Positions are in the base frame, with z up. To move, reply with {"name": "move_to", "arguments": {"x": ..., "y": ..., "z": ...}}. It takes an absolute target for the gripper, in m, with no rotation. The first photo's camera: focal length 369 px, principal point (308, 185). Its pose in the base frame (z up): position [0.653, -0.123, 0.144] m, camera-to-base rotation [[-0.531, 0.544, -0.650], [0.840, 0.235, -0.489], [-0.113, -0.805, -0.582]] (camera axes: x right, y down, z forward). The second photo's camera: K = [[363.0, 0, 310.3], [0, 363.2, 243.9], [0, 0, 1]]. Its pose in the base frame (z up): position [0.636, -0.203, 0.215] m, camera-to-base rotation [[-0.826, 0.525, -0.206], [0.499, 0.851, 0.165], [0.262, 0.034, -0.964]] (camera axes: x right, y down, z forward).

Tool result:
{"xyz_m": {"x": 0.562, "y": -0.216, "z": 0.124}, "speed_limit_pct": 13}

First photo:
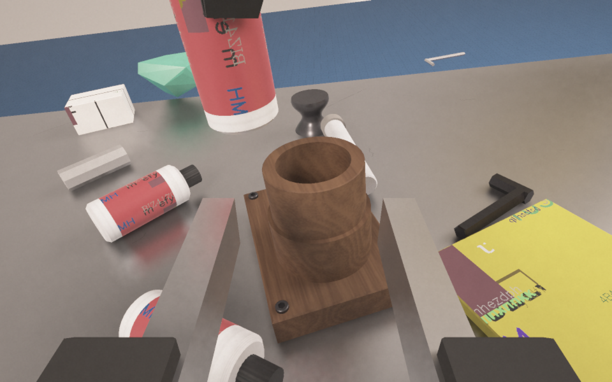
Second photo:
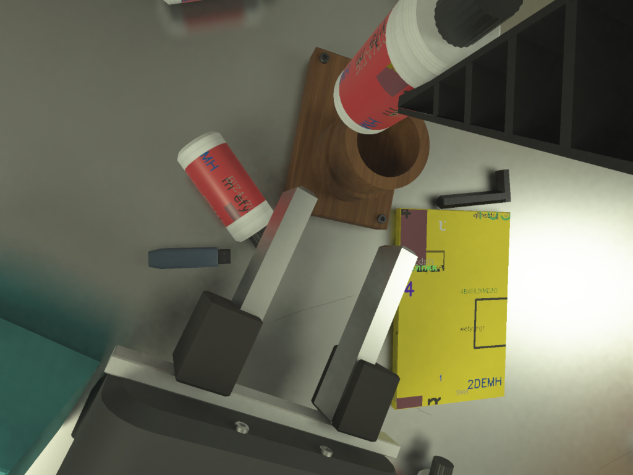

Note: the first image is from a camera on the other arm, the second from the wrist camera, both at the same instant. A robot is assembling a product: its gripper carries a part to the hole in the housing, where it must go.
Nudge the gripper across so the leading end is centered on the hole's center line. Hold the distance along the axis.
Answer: {"name": "move_to", "arguments": {"x": 0.548, "y": -0.197, "z": 0.124}}
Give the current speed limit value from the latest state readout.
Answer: 13%
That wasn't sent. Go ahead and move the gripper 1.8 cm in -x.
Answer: {"name": "move_to", "arguments": {"x": 0.544, "y": -0.216, "z": 0.124}}
